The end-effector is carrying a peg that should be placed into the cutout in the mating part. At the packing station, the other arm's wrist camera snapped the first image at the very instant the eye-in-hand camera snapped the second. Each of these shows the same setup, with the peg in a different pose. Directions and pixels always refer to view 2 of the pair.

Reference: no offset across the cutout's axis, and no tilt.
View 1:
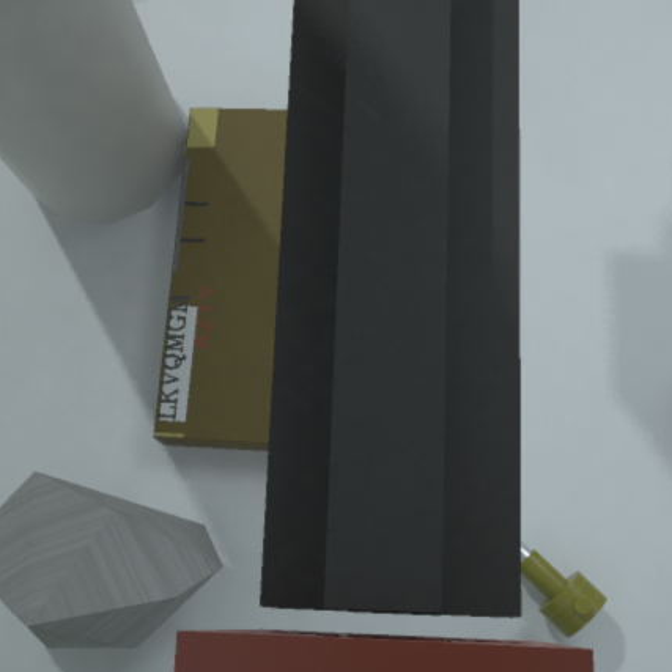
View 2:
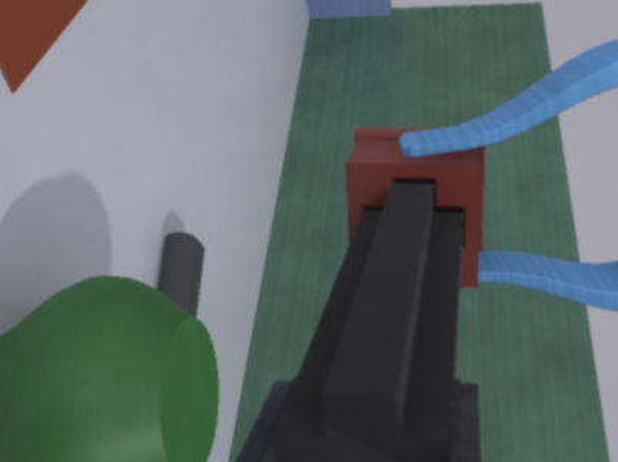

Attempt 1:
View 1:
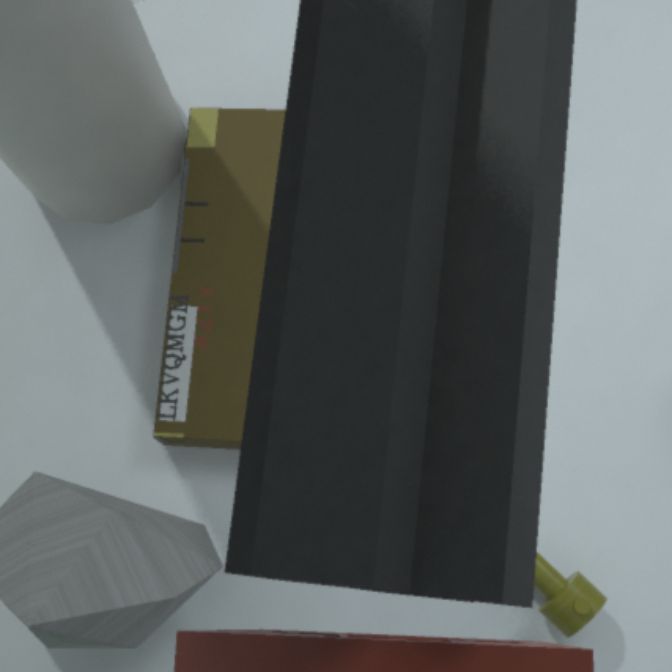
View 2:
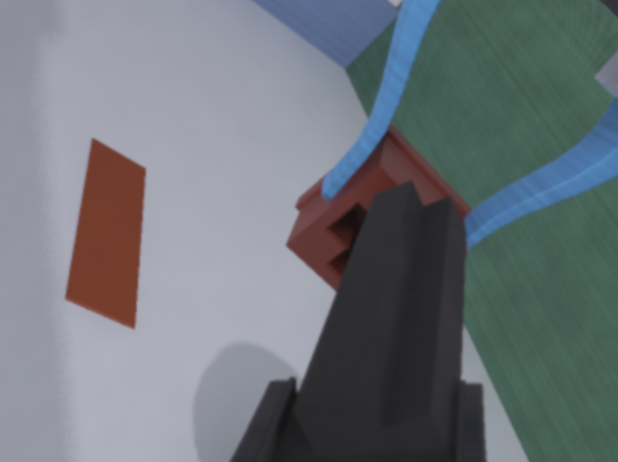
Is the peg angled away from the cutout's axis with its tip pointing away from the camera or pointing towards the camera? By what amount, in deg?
away, 4°
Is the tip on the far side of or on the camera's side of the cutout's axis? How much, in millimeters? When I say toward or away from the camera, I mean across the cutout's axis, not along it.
camera's side, 10 mm
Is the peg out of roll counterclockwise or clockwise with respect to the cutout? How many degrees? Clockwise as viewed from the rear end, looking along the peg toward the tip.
clockwise, 19°
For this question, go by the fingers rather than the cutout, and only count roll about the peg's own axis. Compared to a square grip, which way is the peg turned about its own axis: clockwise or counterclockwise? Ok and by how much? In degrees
counterclockwise, 23°
